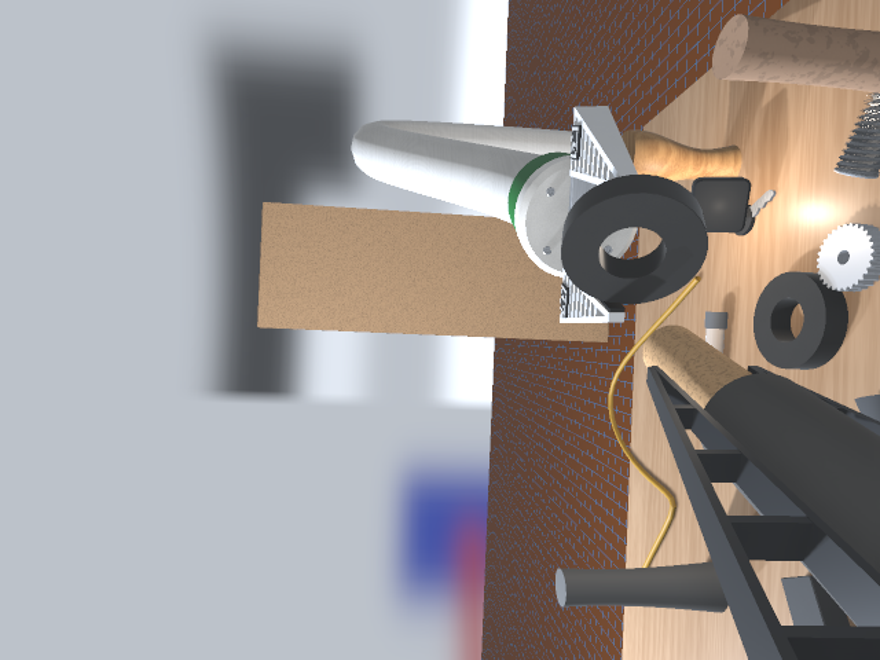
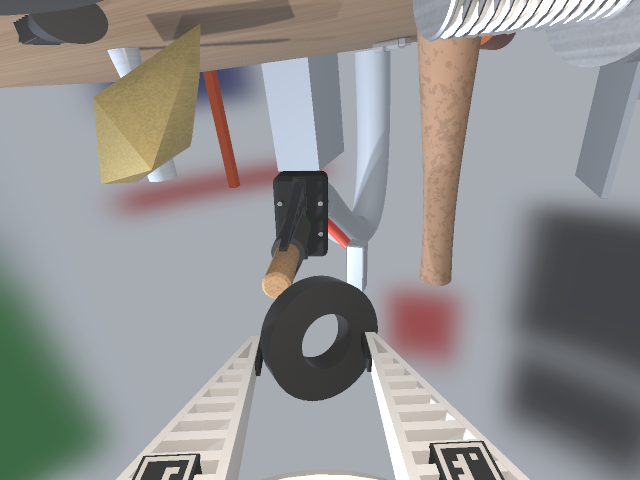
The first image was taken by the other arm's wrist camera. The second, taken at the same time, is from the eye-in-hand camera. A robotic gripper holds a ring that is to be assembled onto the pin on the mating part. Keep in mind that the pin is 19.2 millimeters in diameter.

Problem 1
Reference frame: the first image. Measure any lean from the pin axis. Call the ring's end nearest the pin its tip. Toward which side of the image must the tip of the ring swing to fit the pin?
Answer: Right
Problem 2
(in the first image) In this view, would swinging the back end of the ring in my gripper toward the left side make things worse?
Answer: No
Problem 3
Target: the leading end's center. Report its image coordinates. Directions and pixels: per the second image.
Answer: x=315, y=331
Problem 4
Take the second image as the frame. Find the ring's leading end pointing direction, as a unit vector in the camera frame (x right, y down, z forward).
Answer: [-0.45, -0.11, 0.88]
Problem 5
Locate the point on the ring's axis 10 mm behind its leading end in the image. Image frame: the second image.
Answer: x=324, y=338
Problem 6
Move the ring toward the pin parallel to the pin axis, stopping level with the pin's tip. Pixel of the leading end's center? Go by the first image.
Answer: x=671, y=273
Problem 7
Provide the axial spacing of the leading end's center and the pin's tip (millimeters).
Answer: 44.3 mm
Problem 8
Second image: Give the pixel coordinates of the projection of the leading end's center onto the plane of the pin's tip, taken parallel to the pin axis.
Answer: x=318, y=290
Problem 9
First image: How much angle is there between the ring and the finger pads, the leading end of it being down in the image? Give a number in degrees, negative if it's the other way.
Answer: 25
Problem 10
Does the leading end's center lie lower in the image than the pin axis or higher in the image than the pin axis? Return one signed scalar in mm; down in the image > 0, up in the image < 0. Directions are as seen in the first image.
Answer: -27.3
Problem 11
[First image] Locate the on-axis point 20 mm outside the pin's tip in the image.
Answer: x=648, y=332
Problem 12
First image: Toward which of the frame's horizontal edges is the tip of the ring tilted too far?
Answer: Toward the bottom edge
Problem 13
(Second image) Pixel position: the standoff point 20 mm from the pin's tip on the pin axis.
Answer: x=270, y=303
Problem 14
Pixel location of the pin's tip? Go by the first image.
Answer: x=667, y=349
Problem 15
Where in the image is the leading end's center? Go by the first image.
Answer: x=631, y=254
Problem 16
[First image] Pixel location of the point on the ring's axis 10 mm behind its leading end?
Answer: x=630, y=239
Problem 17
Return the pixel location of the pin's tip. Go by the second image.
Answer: x=276, y=287
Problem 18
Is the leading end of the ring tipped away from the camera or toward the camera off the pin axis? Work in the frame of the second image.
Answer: Away
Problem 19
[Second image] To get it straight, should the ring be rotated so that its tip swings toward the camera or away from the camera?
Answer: Toward the camera
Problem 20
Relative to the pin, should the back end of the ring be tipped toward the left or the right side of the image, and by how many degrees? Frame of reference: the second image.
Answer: Toward the left side, 26 degrees
